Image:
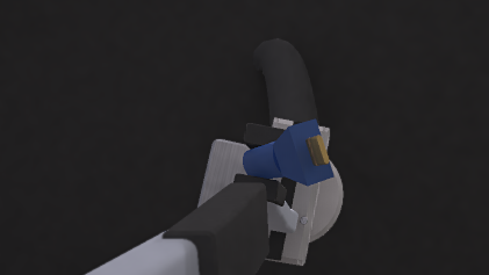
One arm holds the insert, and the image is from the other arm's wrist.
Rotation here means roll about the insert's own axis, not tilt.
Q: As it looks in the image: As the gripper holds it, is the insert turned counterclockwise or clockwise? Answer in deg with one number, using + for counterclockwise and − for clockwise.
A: 31
